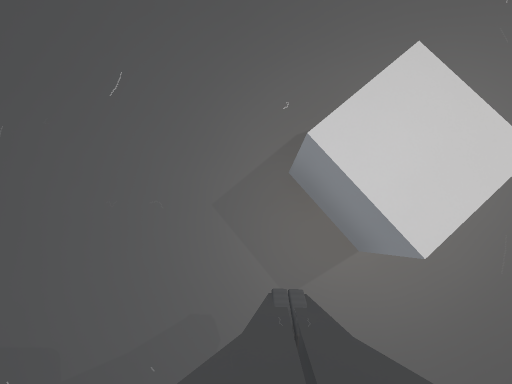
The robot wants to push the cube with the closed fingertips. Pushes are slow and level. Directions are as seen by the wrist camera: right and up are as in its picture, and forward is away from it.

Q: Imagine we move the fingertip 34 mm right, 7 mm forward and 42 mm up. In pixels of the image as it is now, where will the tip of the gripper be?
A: [381, 180]

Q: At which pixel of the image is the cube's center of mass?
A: [383, 164]

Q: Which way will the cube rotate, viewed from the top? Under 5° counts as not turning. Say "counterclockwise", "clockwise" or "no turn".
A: no turn

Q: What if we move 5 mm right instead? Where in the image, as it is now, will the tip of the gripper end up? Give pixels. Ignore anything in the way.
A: [300, 308]

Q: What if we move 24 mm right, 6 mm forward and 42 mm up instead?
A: [353, 178]

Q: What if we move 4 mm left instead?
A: [275, 308]
